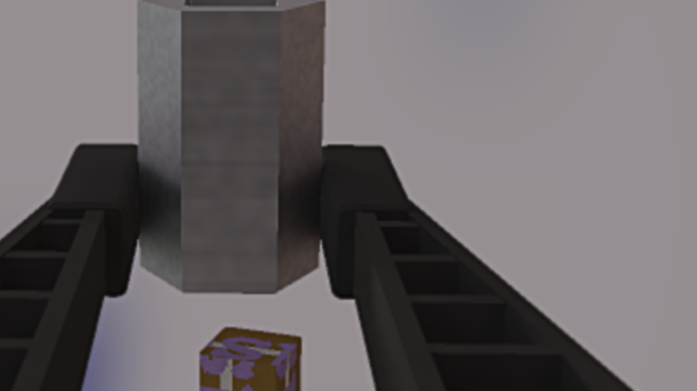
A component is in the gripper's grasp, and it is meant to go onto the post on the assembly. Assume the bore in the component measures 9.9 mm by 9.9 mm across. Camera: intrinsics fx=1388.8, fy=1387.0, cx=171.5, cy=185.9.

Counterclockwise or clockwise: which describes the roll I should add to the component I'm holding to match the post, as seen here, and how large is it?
Clockwise, 19.6°.
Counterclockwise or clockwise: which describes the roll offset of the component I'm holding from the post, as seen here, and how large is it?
Counterclockwise, 19.6°.
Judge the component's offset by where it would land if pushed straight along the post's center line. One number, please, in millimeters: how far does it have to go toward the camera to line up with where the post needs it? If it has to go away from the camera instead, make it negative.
+2 mm
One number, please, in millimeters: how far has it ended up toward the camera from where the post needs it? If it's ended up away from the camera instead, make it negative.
-2 mm
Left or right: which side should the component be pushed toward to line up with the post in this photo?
right
